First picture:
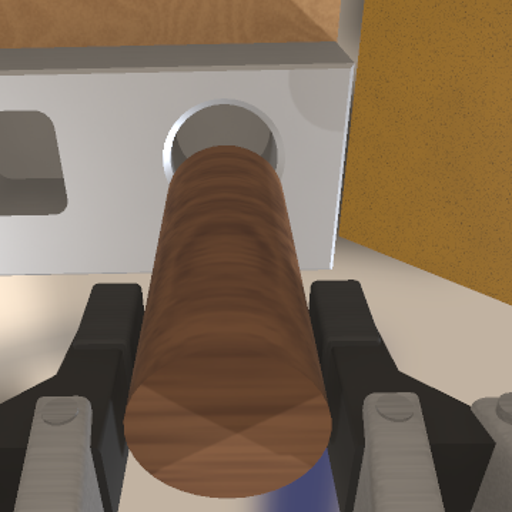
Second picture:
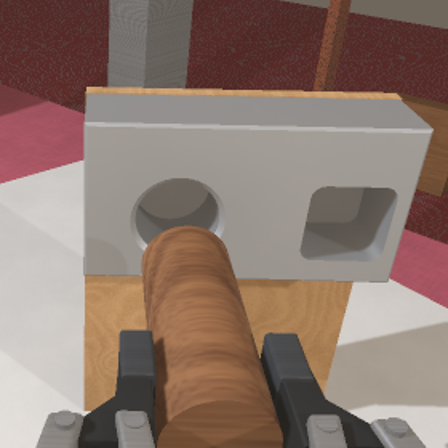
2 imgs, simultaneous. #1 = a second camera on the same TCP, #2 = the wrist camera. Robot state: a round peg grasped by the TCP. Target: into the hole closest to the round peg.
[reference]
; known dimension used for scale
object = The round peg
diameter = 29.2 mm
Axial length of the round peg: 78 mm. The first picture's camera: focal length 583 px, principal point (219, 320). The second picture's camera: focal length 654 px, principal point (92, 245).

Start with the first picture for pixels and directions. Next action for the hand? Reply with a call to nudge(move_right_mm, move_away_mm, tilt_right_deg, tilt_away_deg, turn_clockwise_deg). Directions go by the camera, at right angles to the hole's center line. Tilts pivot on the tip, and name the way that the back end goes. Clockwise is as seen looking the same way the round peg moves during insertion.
nudge(0.0, 0.0, 1, 0, 0)
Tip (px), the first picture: (225, 202)
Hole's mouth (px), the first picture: (224, 161)
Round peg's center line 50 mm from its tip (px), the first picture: (226, 318)
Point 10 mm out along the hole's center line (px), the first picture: (224, 174)
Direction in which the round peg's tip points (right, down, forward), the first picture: [0.00, -0.58, 0.81]
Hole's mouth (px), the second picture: (177, 221)
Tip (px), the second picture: (185, 263)
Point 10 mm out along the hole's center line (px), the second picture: (180, 234)
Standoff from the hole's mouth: 29 mm
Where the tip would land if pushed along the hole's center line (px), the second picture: (177, 221)
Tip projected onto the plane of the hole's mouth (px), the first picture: (224, 161)
